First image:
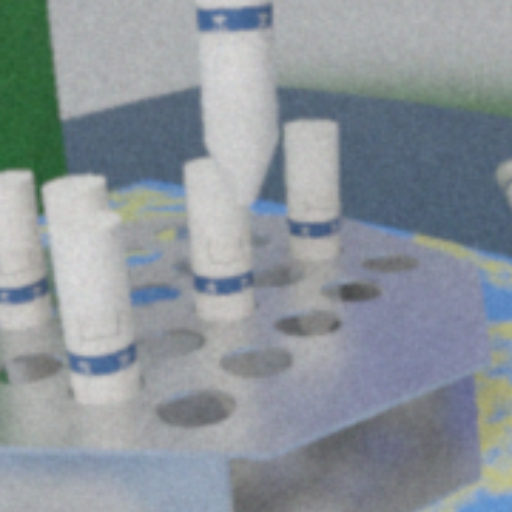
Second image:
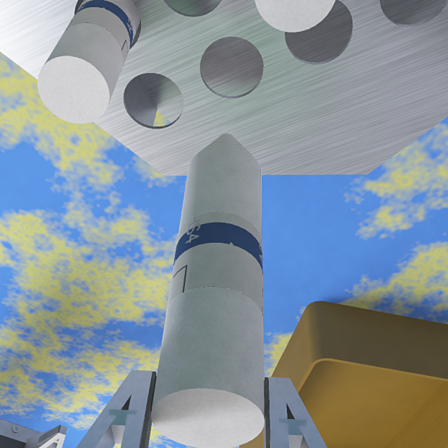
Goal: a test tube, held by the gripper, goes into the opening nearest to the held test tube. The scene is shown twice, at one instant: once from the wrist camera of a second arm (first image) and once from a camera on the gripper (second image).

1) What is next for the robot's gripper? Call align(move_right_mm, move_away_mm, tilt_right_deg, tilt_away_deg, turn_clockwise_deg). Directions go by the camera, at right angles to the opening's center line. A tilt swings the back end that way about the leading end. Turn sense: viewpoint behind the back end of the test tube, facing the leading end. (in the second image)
align(0.1, 0.9, 0, 0, 0)
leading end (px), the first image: (245, 202)
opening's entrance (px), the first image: (256, 361)
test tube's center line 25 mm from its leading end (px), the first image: (241, 129)
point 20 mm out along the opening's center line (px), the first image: (253, 309)
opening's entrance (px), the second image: (231, 68)
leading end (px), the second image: (226, 140)
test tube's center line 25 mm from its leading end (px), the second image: (223, 183)
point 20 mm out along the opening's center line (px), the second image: (230, 90)
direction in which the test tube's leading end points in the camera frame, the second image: [0.06, -0.70, 0.71]
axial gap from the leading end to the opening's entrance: 59.1 mm
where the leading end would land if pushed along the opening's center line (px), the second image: (231, 66)
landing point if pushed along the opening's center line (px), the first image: (255, 360)
